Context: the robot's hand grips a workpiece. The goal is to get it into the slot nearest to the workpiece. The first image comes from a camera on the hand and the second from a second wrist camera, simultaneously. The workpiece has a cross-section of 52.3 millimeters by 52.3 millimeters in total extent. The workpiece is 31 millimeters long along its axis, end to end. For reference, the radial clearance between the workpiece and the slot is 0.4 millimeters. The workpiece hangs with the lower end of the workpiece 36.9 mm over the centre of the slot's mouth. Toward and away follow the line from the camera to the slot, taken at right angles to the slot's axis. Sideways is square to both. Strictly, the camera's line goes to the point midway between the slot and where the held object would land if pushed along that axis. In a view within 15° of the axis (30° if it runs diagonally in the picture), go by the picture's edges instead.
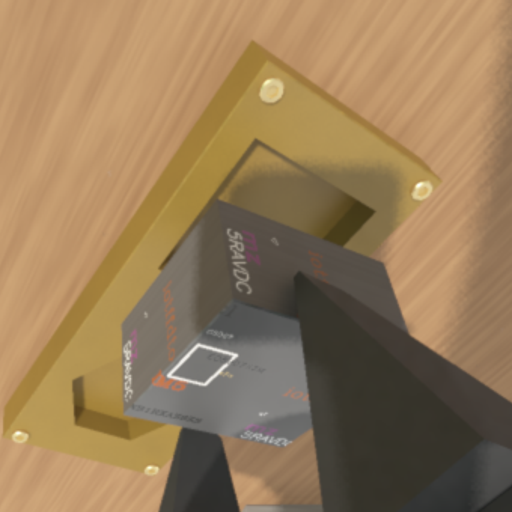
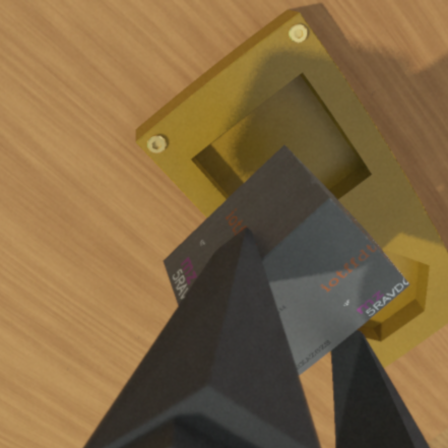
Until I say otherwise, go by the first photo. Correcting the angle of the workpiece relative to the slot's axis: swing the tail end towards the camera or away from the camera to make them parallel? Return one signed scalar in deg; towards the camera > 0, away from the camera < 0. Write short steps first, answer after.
If it were straight, the workpiece would be seen about 43° from end-on
It's seen about 51° from end-on
Its tail end leans 51 - 43 = 8° away from the camera, so its leading end points towards the camera
=> 8
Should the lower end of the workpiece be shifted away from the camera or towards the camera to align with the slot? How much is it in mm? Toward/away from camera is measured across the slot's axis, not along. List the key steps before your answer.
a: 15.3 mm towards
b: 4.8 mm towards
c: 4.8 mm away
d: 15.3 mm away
The first photo: leading end at [246, 293], slot at [266, 240]
The second photo: leading end at [271, 243], slot at [286, 166]
Let g be the gap along the axis, d the offset away from the first photo's camera, and s the offset to the right in the first photo
s ≈ -11.8 mm
In the first photo it looks 10.8 mm out along the axis: 0.63 g + 0.78 d + 0.03 s = 10.8
In the second photo it looks -19.3 mm across the axis (right is positive): 0.86 d + 0.52 s = -19.3
Solving: g = 36.7 mm, d = -15.3 mm
=> d
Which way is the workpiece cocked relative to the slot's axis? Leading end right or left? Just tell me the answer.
right
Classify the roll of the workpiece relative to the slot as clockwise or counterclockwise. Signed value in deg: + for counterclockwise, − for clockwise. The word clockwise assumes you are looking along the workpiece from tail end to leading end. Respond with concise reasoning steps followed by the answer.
Across its leading end, its midline runs from [163, 267] to [319, 317]
Matched to the slot, that would run from [169, 260] to [312, 322]
So it's rolled about 6° counterclockwise
=> 6
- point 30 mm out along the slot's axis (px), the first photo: [293, 297]
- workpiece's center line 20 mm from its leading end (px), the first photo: [256, 352]
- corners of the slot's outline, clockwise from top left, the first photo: [255, 137], [376, 211], [274, 319], [157, 268]
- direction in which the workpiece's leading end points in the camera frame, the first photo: [-0.05, -0.81, 0.58]
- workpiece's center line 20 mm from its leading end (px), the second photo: [294, 282]
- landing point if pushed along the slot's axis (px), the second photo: [249, 199]
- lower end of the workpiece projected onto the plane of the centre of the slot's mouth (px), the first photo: [217, 221]
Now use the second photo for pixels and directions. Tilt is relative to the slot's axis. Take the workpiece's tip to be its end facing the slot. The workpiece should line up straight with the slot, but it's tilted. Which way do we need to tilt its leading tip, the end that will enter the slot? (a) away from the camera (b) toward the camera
a
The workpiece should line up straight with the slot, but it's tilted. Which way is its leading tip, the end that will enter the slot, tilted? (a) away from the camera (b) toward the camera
b
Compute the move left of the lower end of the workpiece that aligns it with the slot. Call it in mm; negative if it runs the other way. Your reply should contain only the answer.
-18.9
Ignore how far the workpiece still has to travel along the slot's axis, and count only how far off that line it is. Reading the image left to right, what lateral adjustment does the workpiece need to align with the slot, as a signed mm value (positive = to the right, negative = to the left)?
+18.9 mm
